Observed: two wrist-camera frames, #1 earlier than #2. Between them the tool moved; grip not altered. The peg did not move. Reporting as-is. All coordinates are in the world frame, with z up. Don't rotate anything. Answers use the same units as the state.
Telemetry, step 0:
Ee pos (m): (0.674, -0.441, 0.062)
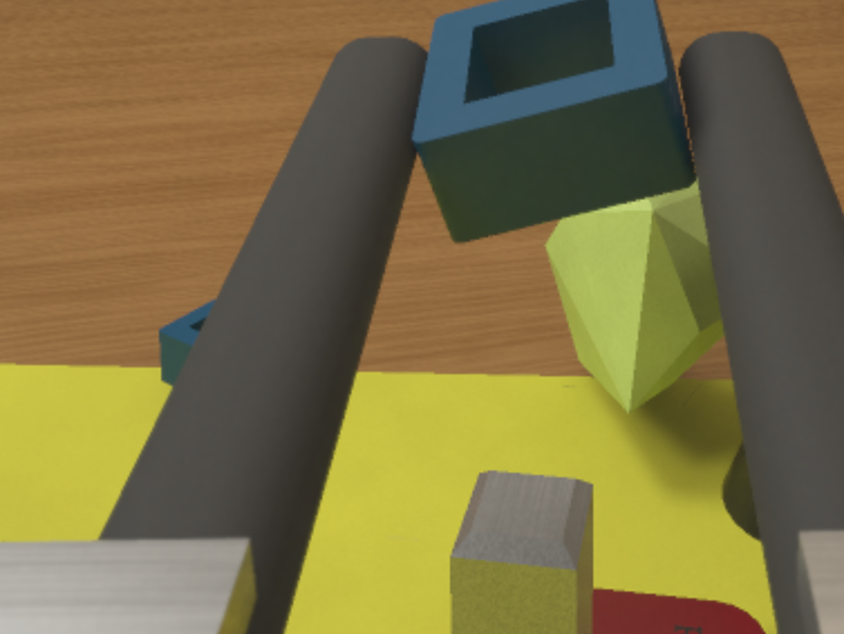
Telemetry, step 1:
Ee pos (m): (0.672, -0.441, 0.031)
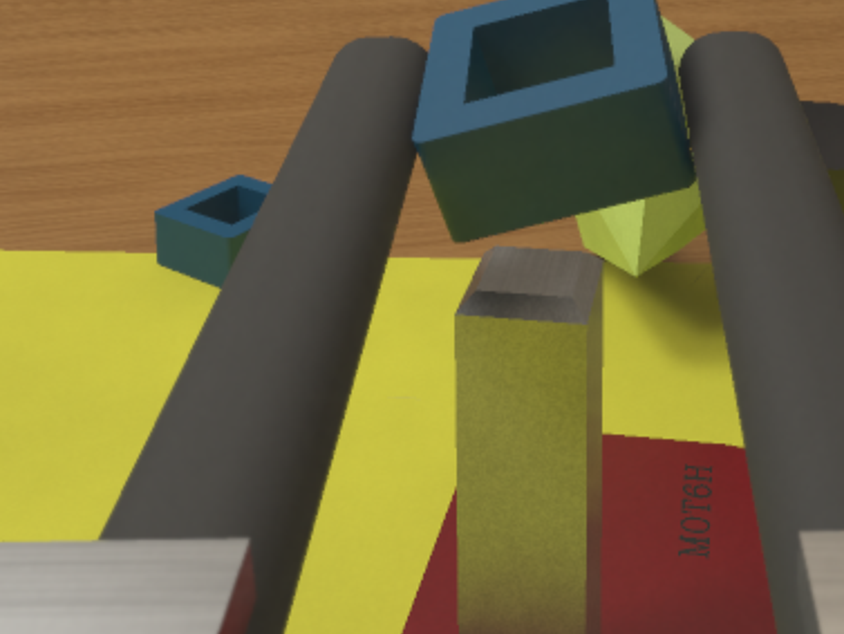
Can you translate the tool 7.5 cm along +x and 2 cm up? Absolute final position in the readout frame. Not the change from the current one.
(0.747, -0.441, 0.051)
